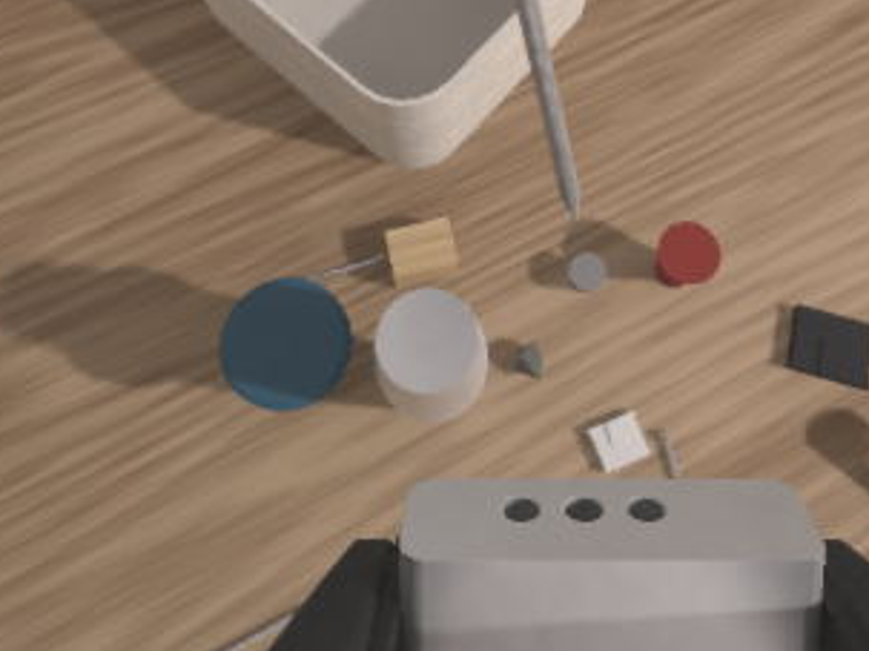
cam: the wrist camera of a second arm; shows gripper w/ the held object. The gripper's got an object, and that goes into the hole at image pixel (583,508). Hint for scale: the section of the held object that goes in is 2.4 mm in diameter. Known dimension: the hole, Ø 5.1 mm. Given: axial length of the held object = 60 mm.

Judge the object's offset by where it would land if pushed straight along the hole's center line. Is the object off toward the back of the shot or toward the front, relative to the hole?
Toward the front
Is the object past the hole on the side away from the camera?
No
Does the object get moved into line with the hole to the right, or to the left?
right
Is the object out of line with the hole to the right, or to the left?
left
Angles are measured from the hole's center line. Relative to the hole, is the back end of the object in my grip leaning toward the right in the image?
No
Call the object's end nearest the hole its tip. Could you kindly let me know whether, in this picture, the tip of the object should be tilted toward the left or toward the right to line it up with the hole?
The tip should be tilted toward the left.
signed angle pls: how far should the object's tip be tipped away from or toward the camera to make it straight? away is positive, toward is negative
-18°
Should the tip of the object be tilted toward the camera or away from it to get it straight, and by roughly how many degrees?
Toward the camera, 18°
